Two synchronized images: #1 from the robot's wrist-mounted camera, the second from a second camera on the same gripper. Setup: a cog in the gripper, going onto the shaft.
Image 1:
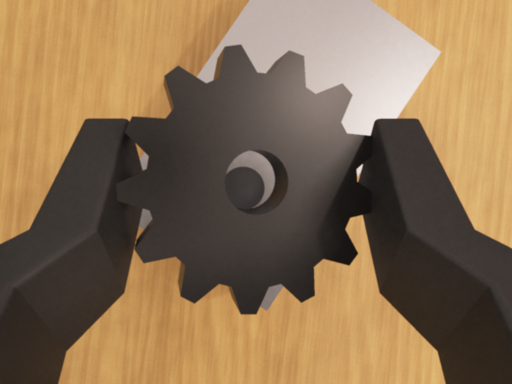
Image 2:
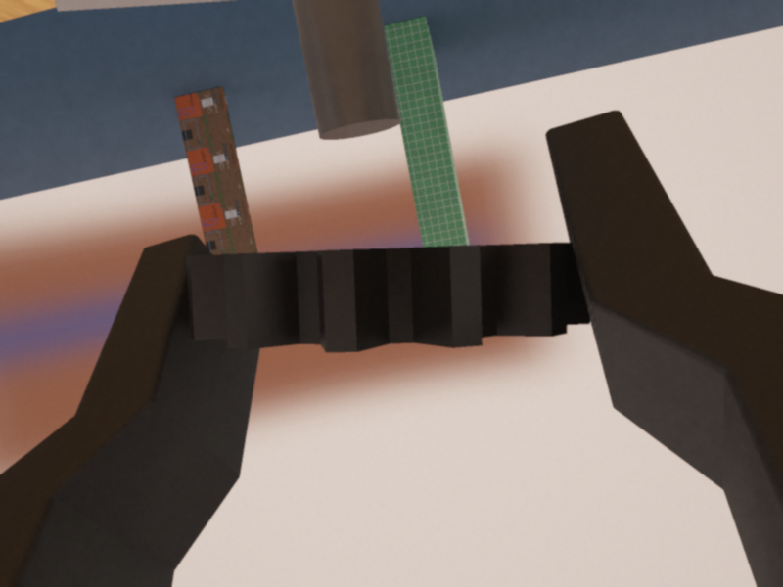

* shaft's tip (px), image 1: (243, 188)
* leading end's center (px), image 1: (246, 179)
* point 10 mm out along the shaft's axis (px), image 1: (245, 188)
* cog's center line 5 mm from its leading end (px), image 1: (251, 181)
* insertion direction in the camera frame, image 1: [-0.07, -0.01, 1.00]
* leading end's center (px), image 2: (387, 249)
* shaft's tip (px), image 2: (360, 130)
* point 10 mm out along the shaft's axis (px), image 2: (375, 206)
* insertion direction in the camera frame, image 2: [-0.19, -0.98, -0.08]
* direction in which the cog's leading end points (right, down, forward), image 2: [-0.04, -1.00, -0.06]
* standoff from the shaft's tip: 16 mm
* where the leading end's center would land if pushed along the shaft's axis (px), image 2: (364, 131)
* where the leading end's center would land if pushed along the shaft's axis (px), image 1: (243, 180)
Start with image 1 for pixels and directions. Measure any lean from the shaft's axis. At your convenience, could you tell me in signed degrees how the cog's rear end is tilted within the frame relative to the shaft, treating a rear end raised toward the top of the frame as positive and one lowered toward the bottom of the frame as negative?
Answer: -3°
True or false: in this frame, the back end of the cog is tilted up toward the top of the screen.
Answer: False
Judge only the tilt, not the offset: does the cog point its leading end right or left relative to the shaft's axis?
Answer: left
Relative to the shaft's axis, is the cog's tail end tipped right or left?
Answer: right
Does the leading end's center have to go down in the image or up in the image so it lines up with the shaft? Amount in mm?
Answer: 2 mm down
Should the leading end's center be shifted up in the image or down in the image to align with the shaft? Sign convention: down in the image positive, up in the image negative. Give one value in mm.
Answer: 2
